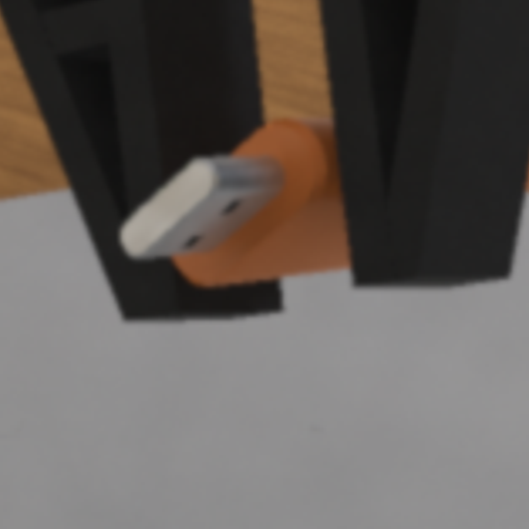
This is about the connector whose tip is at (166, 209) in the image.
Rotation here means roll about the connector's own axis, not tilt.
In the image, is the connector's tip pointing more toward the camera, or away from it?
toward
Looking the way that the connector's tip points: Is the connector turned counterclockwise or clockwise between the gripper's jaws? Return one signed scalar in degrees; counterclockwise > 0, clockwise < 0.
-26
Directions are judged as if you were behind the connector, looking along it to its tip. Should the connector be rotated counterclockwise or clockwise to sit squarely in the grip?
counterclockwise
